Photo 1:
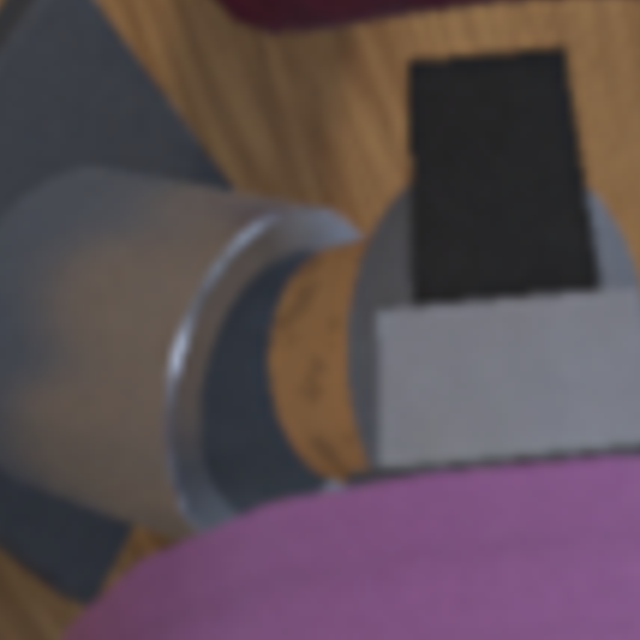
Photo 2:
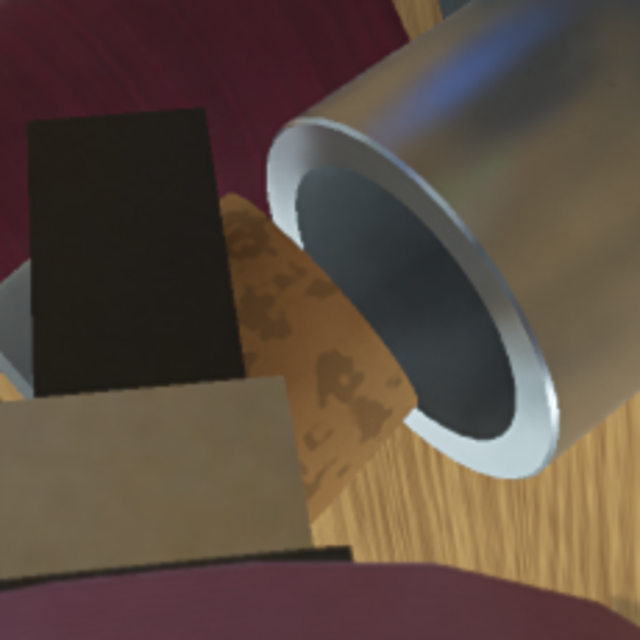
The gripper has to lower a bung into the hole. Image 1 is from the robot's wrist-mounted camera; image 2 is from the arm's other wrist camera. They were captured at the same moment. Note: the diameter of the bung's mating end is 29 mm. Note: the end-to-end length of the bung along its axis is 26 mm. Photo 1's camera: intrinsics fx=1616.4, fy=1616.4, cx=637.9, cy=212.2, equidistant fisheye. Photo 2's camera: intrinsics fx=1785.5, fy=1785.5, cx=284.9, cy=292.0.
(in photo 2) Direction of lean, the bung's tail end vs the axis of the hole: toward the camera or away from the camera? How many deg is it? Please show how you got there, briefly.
If it were straight, the bung would be seen about 68° from end-on
It's seen about 82° from end-on
Its tail end leans 82 - 68 = 14° away from the camera, so its leading end points toward the camera
Answer: Away, 14°
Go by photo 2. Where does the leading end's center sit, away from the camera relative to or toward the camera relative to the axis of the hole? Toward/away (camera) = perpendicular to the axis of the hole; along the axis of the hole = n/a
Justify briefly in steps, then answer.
Photo 2: leading end at (321, 300), hole at (401, 305)
Photo 1: leading end at (354, 364), hole at (290, 387)
Let g be the gap along the axis, d the offset away from photo 2's camera, and s the offset downward in photo 2
s ≈ -4.7 mm
In photo 2 it looks 5.7 mm out along the axis: 0.92 g + 0.4 d + 0.01 s = 5.7
In photo 1 it looks -4.2 mm across the axis (down is positive): -0.97 d + 0.25 s = -4.2
Solving: g = 4.9 mm, d = 3.1 mm
Answer: Away
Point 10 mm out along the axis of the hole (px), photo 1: (365, 406)
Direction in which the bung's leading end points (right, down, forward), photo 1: [-0.85, 0.09, 0.52]
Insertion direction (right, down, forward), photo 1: [-0.89, -0.15, 0.43]
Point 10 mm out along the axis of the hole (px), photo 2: (318, 366)
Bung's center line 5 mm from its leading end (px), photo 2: (280, 336)
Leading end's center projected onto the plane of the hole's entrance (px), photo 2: (360, 272)
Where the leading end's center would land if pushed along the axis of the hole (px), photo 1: (319, 355)
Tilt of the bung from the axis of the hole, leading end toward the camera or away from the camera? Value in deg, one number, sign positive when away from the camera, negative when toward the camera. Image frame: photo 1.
+9
